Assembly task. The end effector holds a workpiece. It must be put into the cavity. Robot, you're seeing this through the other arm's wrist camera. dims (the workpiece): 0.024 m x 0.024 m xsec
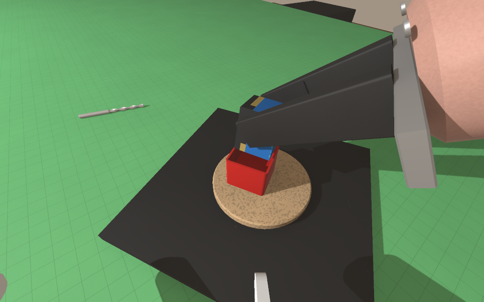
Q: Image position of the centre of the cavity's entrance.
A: (253, 152)

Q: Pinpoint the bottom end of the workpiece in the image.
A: (257, 145)

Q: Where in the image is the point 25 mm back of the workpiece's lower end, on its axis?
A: (264, 112)

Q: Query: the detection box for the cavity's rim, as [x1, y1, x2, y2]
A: [227, 136, 277, 172]

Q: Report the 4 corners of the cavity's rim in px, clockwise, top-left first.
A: (243, 136), (277, 146), (265, 172), (227, 159)

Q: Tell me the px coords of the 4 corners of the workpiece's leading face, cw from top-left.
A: (247, 132), (278, 142), (269, 160), (234, 148)

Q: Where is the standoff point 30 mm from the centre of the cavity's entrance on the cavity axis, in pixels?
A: (257, 117)

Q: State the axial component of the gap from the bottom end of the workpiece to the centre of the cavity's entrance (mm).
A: 5.9 mm

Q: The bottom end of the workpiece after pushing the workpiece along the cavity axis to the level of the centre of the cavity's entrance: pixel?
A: (256, 151)

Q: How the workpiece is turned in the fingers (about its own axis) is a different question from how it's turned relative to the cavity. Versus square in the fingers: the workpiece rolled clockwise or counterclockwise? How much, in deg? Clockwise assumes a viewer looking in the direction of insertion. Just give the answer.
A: counterclockwise, 4 deg

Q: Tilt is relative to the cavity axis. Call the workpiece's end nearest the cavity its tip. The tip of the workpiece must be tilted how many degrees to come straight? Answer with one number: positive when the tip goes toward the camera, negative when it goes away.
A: -10°

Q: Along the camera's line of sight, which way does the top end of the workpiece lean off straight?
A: Away from the camera

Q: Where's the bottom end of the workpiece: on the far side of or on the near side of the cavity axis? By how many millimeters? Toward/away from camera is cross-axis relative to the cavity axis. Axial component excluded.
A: far side, 1.4 mm

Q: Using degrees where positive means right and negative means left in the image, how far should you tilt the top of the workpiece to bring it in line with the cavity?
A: -5°

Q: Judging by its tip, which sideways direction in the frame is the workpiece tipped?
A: Left
